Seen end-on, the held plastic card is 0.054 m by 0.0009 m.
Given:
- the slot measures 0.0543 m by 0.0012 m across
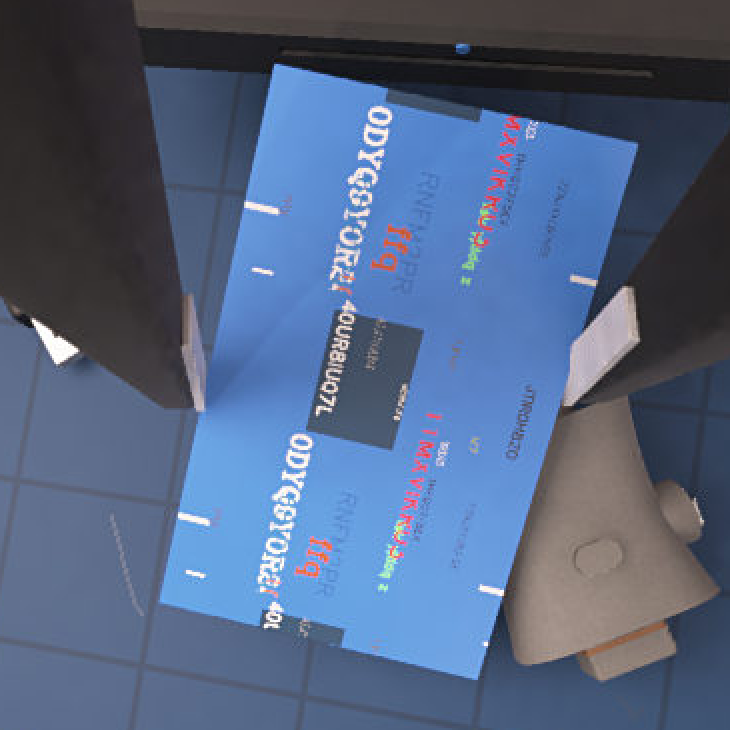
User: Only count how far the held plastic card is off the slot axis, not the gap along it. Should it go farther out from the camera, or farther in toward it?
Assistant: Farther out from the camera, 3.0 mm.
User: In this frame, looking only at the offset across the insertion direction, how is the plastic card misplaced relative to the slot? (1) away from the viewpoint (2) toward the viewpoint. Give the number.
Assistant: 2
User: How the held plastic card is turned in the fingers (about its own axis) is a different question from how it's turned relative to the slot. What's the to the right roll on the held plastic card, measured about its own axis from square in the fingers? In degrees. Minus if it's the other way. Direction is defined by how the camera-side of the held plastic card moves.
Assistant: -4
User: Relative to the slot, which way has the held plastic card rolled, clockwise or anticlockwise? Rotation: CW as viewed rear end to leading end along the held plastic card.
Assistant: Clockwise
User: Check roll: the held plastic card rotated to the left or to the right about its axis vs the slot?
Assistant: Right
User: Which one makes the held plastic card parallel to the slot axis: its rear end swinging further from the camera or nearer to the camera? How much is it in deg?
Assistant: Nearer, 15 deg
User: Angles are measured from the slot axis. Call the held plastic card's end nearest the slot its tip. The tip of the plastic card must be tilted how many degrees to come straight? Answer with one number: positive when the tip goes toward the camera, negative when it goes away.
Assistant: -15°
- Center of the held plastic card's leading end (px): [454, 103]
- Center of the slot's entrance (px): [460, 61]
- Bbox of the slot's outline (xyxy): [288, 49, 644, 74]
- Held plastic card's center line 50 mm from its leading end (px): [370, 432]
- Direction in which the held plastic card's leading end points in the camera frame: [0.22, -0.95, -0.22]
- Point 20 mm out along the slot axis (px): [443, 190]
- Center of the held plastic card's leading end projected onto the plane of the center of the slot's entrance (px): [462, 50]
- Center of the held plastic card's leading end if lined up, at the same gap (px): [454, 113]
